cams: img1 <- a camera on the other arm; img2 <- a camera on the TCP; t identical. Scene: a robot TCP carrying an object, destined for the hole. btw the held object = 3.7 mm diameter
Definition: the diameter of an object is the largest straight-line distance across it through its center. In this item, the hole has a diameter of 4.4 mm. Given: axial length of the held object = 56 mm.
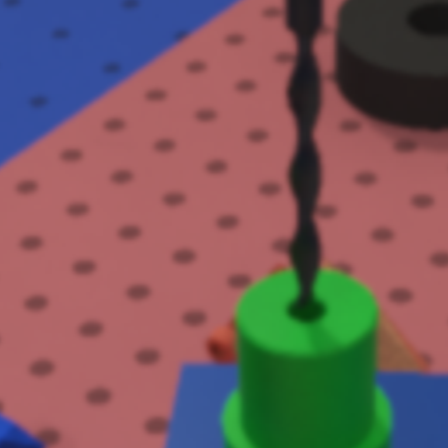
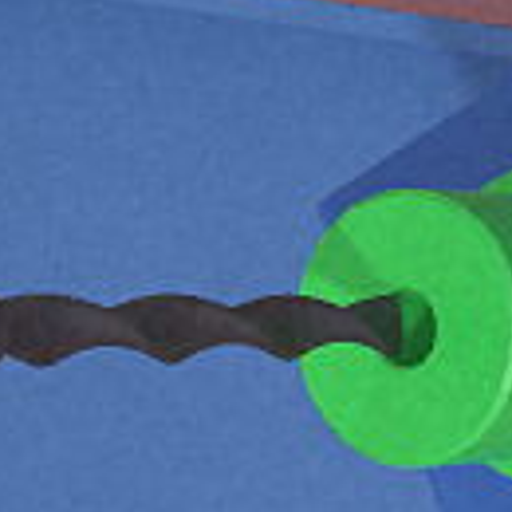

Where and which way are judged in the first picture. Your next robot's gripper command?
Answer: It's lined up and straight, so slide it straight in.
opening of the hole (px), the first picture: (306, 309)
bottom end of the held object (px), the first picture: (304, 299)
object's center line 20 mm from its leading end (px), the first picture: (304, 132)
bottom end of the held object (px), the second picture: (392, 327)
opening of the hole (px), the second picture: (402, 328)
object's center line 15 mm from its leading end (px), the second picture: (212, 329)
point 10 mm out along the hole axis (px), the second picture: (287, 331)
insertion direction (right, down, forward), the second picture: [0.45, -0.04, 0.89]
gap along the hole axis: 1.2 mm
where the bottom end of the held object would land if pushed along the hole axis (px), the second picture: (405, 327)
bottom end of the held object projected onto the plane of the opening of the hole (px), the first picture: (304, 308)
